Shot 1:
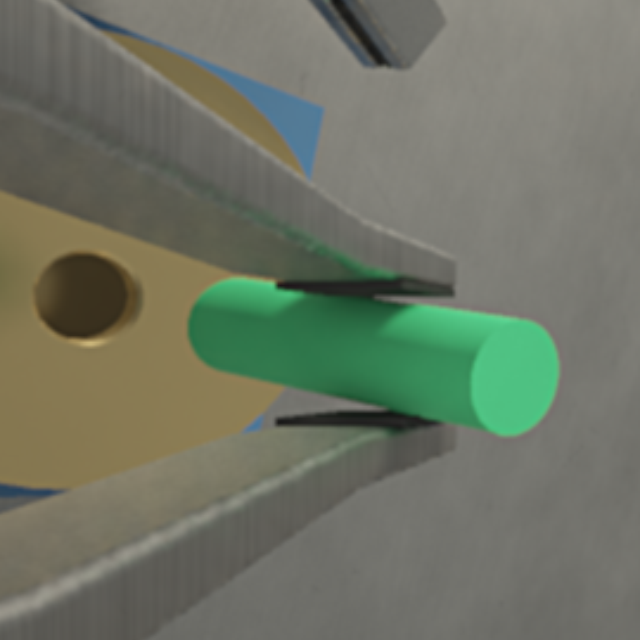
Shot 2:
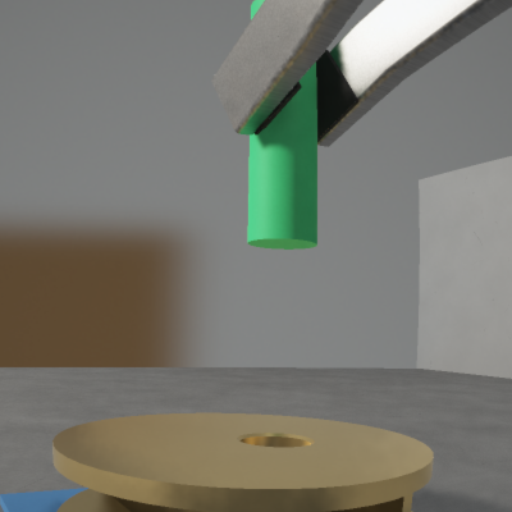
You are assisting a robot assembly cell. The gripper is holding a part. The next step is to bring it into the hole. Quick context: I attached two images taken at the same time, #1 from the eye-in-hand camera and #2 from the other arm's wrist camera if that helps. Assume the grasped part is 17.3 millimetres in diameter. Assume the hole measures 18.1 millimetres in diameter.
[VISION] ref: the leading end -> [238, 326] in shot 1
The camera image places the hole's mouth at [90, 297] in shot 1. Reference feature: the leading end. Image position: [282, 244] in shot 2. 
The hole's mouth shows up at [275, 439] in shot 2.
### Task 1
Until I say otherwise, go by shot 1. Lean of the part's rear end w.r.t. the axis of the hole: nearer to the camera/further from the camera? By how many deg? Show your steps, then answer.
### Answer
Leading end at [238, 326]
50 mm back along its center line: [433, 362]
If it were straight, that would be at [434, 362]
The difference has a component of 0.2 px nearer to the camera
At about 5.16 px/mm, that's 0.2 / 5.16 = 0.0 mm
Its rear end leans asin(0.0 / 50) = 0° that way
Answer: 0°
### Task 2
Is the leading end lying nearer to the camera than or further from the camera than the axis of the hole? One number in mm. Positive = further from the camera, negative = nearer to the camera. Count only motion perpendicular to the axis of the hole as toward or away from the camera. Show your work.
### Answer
Shot 1: leading end at [238, 326], hole at [90, 297]
Shot 2: leading end at [282, 244], hole at [275, 439]
Let g be the gap along the axis, d the offset away from shot 1's camera, and s the offset downward in shot 1
s ≈ 0.2 mm
In shot 1 it looks 21.2 mm out along the axis: 0.43 g + 0.9 d = 21.2
In shot 2 it looks 48.1 mm out along the axis: 0.98 g + 0.15 d + 0.1 s = 48.1
Solving: g = 49.0 mm, d = 0.1 mm
Answer: 0.1
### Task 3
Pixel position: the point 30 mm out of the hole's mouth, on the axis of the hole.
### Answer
[176, 313]
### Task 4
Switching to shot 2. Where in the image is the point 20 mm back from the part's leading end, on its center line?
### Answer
[283, 167]
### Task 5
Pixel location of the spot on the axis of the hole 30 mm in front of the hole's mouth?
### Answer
[280, 319]
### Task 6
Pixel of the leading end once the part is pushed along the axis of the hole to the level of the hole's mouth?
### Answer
[276, 439]
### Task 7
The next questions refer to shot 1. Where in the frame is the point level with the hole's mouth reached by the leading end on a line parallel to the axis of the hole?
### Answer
[90, 298]
